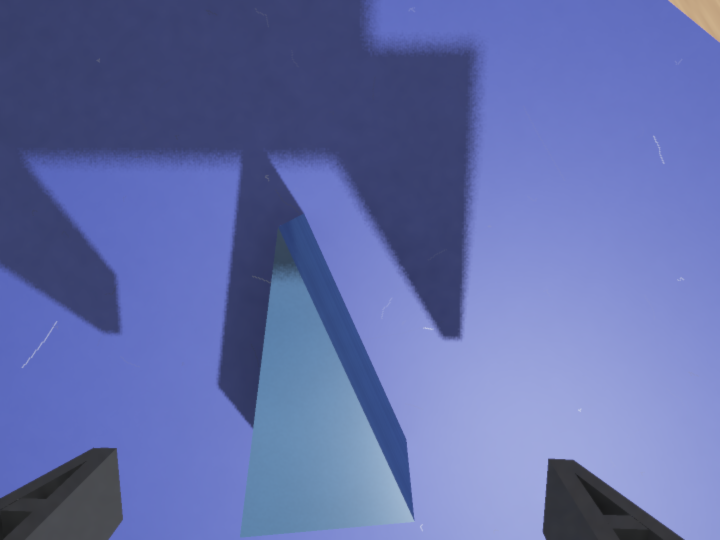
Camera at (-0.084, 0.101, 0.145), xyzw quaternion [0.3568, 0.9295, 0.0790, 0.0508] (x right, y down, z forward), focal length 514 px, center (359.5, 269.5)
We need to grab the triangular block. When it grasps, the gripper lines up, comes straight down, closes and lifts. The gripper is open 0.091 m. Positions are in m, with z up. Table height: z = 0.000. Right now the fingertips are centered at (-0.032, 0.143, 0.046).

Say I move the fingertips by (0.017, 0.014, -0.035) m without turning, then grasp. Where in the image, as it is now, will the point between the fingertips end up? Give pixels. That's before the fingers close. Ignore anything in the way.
(330, 487)

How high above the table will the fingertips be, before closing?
0.012 m

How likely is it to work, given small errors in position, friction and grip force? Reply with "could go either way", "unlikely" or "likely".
could go either way

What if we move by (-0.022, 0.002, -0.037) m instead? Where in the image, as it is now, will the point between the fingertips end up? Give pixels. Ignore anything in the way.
(405, 368)

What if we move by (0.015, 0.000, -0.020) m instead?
(293, 477)

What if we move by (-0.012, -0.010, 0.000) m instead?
(340, 422)

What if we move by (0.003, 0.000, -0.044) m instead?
(335, 407)

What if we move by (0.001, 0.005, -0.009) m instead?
(345, 483)
